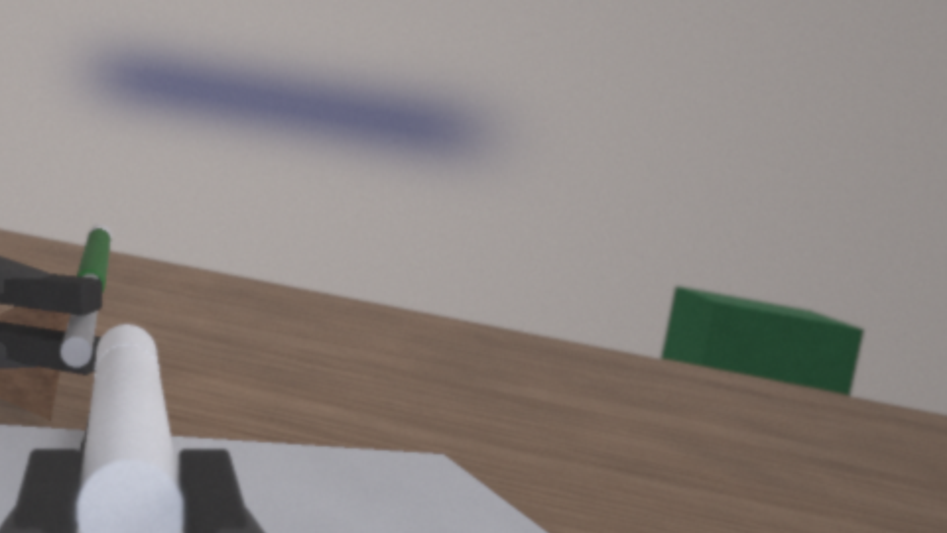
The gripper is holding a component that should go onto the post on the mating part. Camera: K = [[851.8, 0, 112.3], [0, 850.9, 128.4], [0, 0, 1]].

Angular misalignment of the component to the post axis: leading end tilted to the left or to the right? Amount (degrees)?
1° left
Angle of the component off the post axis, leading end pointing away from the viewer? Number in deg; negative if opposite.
-1
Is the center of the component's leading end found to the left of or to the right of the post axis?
right
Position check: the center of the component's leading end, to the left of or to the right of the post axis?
right
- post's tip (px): [76, 351]
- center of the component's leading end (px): [126, 353]
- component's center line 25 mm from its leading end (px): [127, 399]
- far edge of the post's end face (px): [74, 366]
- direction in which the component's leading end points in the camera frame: [0.01, -0.06, 1.00]
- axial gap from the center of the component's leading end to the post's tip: 0.8 mm
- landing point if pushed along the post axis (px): [126, 352]
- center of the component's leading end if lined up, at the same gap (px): [76, 353]
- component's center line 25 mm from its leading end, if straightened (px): [126, 396]
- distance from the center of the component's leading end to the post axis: 10.3 mm
